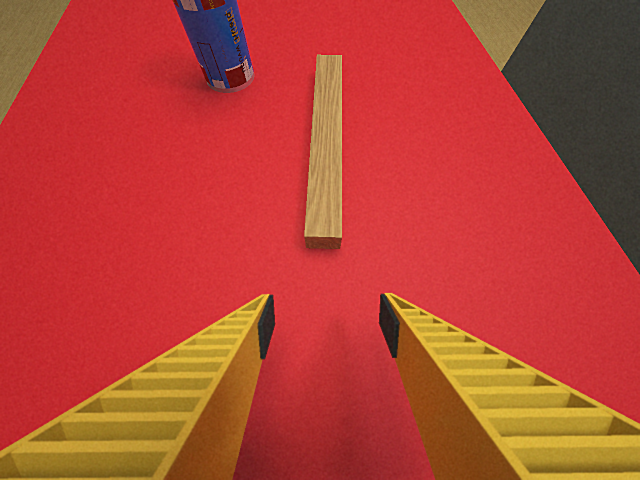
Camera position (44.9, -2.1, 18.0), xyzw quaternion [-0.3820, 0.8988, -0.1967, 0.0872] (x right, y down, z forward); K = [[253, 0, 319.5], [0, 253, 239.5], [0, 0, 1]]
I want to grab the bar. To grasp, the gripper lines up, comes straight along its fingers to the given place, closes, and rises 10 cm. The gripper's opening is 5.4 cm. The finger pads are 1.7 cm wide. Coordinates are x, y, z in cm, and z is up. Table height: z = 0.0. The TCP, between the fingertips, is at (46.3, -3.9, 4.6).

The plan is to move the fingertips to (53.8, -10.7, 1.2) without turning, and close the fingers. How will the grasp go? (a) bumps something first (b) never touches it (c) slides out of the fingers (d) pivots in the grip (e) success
e

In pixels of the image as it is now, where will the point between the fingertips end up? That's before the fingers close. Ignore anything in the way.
(321, 188)

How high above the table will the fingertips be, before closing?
1.2 cm

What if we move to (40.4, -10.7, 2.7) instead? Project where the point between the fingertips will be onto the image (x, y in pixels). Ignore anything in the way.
(478, 305)
